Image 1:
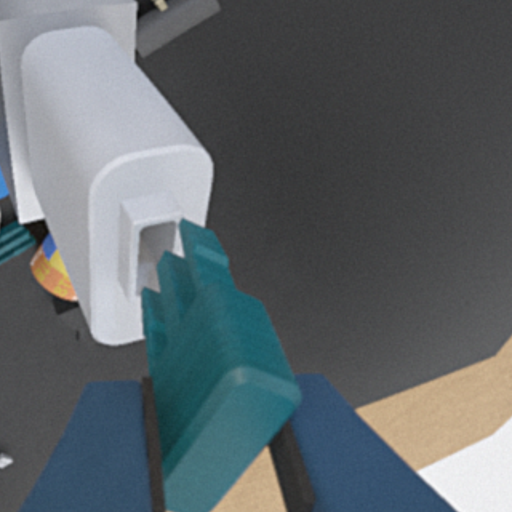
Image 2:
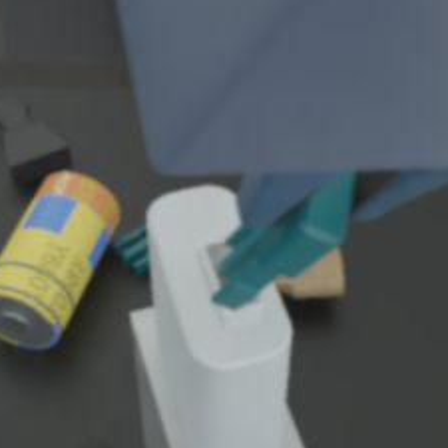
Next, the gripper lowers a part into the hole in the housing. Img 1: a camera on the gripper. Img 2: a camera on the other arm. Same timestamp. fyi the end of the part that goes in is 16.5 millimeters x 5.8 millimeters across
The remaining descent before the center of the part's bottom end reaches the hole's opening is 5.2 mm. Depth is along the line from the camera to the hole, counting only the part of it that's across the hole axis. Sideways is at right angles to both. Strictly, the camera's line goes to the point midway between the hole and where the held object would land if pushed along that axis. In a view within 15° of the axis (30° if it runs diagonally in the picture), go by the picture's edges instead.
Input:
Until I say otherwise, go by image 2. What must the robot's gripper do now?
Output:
Swing the part's back end 23 deg to the left and 15 deg further from the camera, pivoting on its leading end. Roll it 27 deg anticlockwise, as seen from its back end. Shift the part 4 mm further from the camera. Then push it straight in.
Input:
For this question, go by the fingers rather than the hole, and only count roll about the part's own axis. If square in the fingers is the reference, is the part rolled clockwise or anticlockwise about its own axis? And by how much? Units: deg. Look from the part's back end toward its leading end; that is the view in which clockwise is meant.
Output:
clockwise, 27 deg
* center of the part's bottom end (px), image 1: (176, 263)
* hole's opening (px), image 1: (155, 261)
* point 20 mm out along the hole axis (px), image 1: (203, 352)
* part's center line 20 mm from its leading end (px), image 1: (192, 331)
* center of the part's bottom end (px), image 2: (230, 274)
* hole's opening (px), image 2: (230, 272)
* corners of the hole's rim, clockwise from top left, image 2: (203, 245), (232, 238), (257, 301), (227, 308)
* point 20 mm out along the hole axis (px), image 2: (231, 210)
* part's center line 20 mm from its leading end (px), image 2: (273, 237)
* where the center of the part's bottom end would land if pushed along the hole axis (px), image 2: (230, 289)
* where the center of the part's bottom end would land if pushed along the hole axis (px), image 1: (163, 241)
